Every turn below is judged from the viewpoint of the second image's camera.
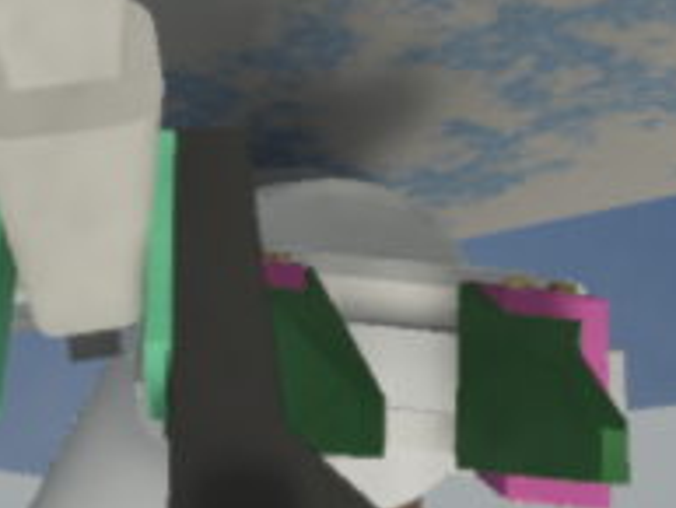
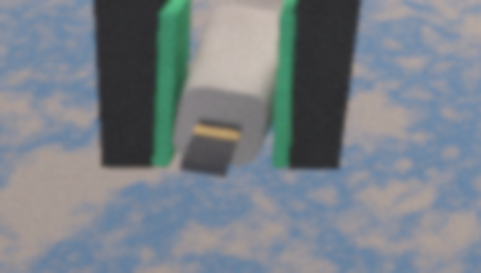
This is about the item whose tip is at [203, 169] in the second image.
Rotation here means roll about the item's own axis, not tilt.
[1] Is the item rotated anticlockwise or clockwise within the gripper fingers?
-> Clockwise
